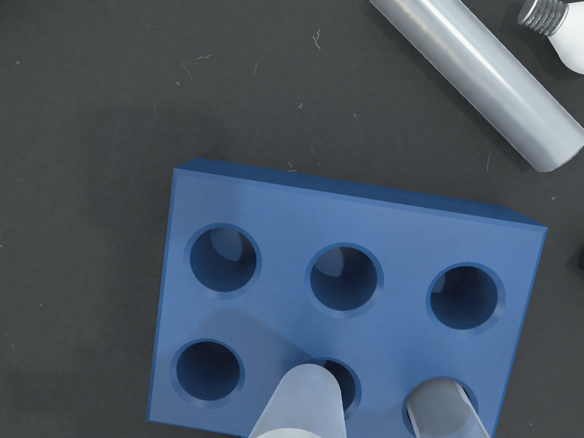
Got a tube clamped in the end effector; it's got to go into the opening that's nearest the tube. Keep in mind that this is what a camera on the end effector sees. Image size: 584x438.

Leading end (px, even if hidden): (309, 396)
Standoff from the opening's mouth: 8.5 mm
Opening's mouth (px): (323, 392)
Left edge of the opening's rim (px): (291, 393)
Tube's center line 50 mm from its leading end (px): (301, 434)
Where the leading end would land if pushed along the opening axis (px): (309, 383)
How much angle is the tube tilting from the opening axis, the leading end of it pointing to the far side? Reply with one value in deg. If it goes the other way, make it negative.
20
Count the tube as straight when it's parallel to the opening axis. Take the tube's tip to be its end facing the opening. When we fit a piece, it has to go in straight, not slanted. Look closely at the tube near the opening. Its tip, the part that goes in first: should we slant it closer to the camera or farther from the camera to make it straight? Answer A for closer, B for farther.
A
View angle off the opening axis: 29°
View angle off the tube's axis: 10°
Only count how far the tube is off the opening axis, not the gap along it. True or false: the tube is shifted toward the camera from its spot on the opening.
True
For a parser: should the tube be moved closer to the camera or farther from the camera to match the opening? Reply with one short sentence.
It should be moved farther from the camera.
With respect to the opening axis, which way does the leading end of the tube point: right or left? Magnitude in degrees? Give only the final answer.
Right, 2°
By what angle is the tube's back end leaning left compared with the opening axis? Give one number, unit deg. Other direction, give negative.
2
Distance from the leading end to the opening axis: 6.0 mm
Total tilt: 20°
